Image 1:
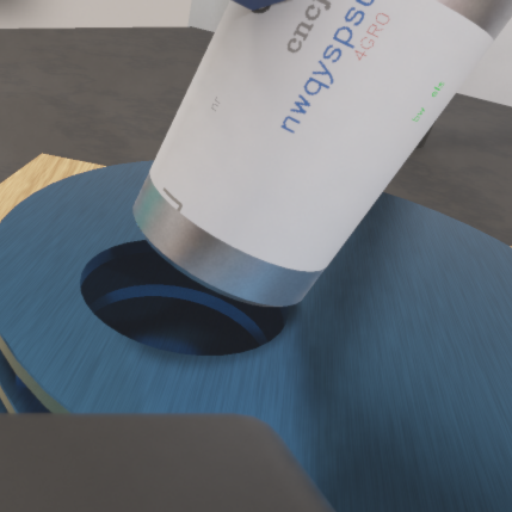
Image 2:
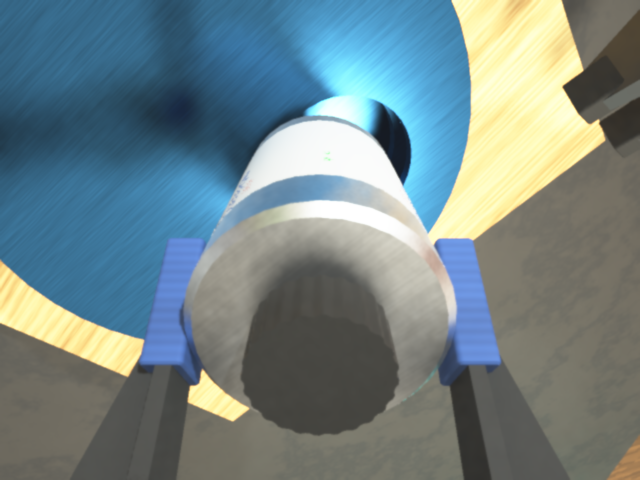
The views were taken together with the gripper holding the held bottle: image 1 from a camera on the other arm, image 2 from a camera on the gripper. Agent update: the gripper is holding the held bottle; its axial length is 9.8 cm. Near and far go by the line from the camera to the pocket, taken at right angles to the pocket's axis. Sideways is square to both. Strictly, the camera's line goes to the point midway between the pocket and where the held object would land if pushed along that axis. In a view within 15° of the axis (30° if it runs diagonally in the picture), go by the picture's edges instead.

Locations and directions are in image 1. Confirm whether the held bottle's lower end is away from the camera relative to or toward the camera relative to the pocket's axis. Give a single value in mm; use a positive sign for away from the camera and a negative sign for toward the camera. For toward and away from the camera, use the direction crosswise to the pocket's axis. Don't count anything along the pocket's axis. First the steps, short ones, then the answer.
Image 1: leading end at (216, 250), pocket at (183, 288)
Image 2: leading end at (320, 187), pocket at (343, 170)
Let g be the gap along the axis, d the offset away from image 1's camera, and s the offset to the right in image 1
s ≈ 6.8 mm
In image 1 it looks 12.2 mm out along the axis: 0.85 g + 0.53 d - 0.01 s = 12.2
In image 2 it looks -10.5 mm across the axis (right is positive): -0.99 d - 0.17 s = -10.5
Solving: g = 8.5 mm, d = 9.4 mm
=> 9.4

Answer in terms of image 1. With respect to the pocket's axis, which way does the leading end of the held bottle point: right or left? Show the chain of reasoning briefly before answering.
Leading end at (216, 250)
50 mm back along its center line: (320, 75)
If it were straight, that would be at (259, 59)
The difference has a component of 65.1 px right
At about 4.46 px/mm, that's 65.1 / 4.46 = 14.6 mm
Its back end leans asin(14.6 / 50) = 17° that way, so its leading end points left
=> left

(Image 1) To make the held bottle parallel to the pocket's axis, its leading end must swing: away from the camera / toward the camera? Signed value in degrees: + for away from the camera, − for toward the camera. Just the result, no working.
5

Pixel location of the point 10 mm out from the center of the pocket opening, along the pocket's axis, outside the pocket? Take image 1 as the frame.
(189, 257)

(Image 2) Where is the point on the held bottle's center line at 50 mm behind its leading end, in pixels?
(320, 248)

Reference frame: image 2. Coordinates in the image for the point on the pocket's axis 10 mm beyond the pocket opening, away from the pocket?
(351, 181)

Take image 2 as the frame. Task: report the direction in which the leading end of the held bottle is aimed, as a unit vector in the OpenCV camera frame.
[0.00, -0.44, 0.90]

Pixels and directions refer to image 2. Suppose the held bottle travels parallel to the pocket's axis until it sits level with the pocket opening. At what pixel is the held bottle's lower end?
(314, 176)

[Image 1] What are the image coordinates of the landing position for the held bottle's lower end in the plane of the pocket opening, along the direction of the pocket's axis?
(210, 276)
